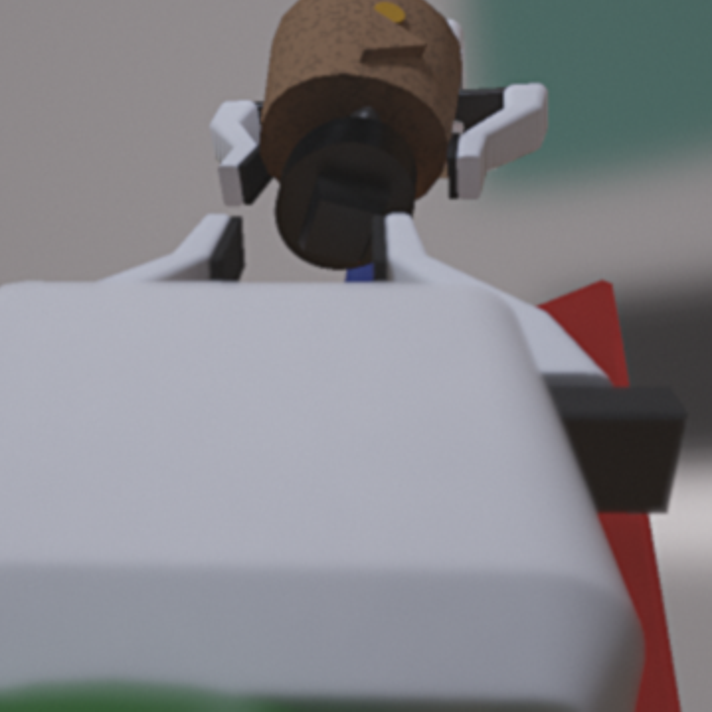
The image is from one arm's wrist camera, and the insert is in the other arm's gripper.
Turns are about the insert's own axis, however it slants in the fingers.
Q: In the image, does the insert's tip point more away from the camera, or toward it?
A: toward

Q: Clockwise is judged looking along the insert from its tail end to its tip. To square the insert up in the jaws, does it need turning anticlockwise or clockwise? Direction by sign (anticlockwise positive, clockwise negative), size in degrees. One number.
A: -23
